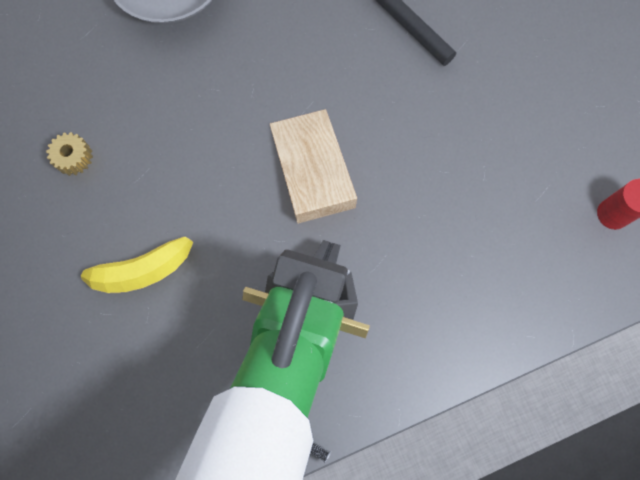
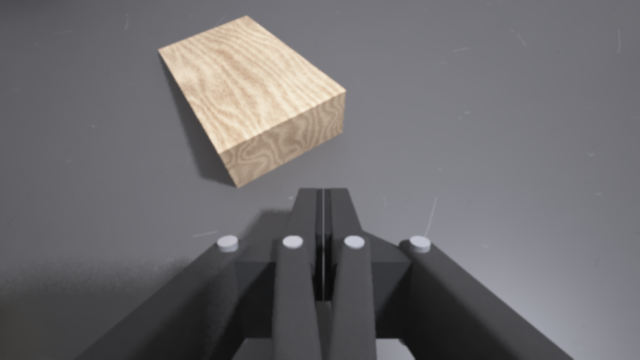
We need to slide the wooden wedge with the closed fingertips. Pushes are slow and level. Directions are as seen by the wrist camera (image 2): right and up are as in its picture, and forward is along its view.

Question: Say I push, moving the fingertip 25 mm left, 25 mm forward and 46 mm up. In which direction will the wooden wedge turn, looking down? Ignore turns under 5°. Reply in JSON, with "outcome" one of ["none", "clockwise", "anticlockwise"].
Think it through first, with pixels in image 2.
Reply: The push goes from (323, 217) to (265, 107).
In image 2, it goes mostly up.
The center of mass is at (251, 93). Projected to the push's height, it's at (246, 73).
The push's line passes through the center of mass.
Pushing up, through the center of mass, slides it with almost no turn.
Answer: {"outcome": "none"}

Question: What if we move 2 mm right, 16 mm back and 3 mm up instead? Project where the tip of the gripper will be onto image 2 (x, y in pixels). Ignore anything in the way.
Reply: (329, 215)
